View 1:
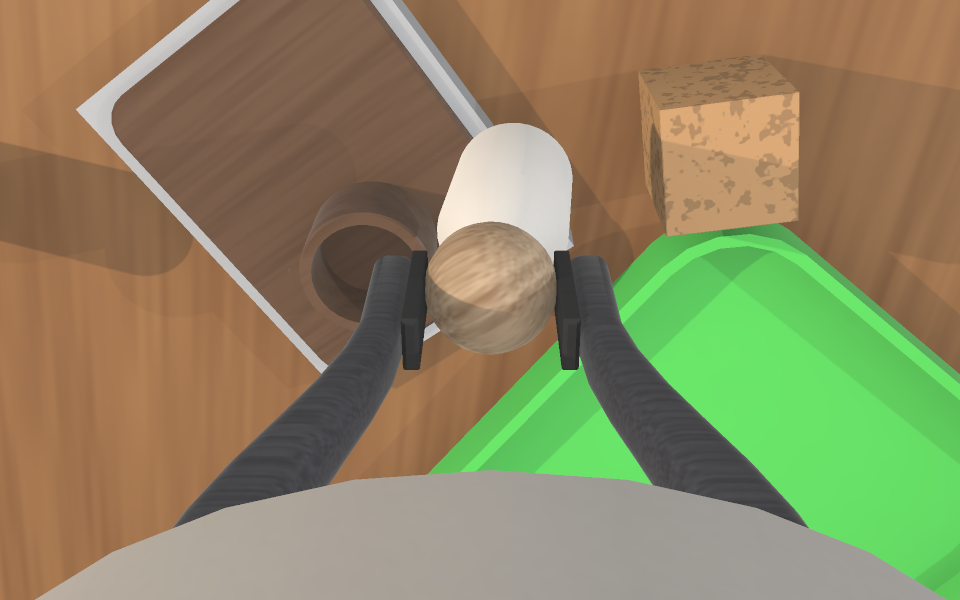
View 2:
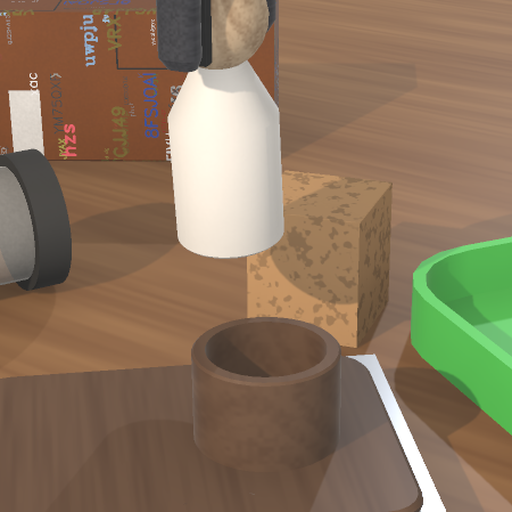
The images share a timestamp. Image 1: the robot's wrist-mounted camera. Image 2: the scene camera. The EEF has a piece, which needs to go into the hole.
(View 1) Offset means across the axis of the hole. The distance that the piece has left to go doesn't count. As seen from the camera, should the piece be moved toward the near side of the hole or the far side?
far
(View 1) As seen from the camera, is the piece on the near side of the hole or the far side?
near
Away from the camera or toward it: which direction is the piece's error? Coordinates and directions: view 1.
Toward the camera.
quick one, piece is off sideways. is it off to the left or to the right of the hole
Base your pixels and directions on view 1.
to the right
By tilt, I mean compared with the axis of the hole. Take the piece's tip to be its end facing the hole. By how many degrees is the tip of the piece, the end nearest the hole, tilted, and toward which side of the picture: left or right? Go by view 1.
5° to the right
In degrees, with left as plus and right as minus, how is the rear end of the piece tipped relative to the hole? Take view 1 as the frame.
+5°
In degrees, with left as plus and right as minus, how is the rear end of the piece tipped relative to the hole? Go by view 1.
+5°
